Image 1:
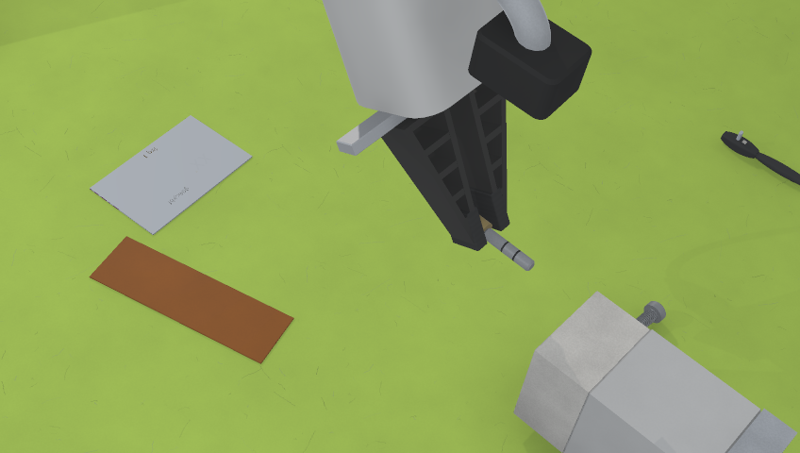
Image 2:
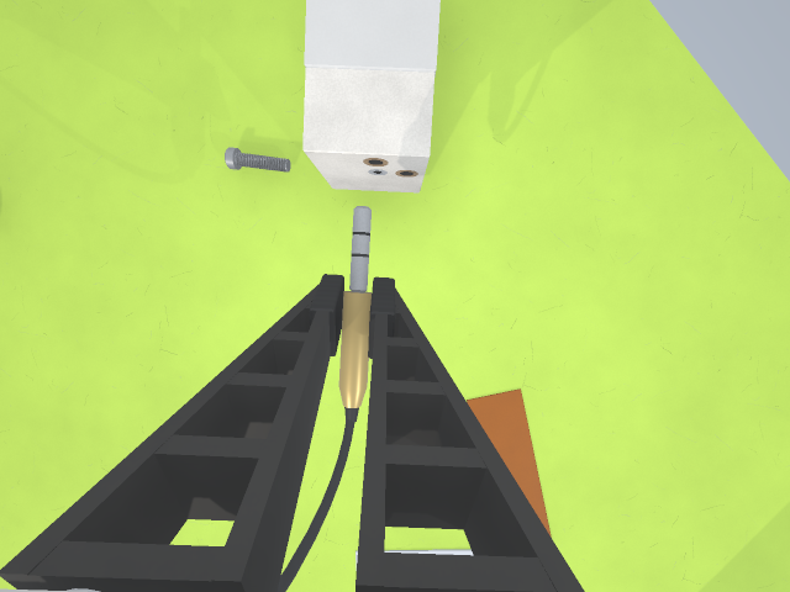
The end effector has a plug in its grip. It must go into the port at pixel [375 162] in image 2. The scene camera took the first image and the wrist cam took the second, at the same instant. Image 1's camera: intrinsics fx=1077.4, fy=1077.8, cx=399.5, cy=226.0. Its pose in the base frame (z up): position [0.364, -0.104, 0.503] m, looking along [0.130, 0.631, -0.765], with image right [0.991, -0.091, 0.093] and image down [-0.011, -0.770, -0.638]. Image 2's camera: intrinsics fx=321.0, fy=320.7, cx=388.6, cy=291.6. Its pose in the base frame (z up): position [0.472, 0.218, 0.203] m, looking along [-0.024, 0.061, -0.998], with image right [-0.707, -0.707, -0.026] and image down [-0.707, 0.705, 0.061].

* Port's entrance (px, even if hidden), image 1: [558, 334]
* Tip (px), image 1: [531, 266]
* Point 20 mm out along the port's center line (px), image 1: [527, 310]
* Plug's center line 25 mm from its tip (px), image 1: [493, 237]
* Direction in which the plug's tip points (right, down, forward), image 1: [0.73, 0.57, -0.38]
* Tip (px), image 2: [362, 207]
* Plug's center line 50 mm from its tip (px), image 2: [355, 347]
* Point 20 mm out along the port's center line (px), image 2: [373, 208]
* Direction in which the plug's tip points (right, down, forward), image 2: [0.06, -1.00, -0.06]
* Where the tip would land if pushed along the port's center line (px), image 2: [366, 132]
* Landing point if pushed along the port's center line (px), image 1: [572, 297]

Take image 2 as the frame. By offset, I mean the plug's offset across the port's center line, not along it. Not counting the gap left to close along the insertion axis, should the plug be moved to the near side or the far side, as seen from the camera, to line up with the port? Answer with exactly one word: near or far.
far

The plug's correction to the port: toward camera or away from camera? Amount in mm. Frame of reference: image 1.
Away from camera, 23.9 mm.

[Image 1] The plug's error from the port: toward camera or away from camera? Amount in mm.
Toward camera, 23.9 mm.
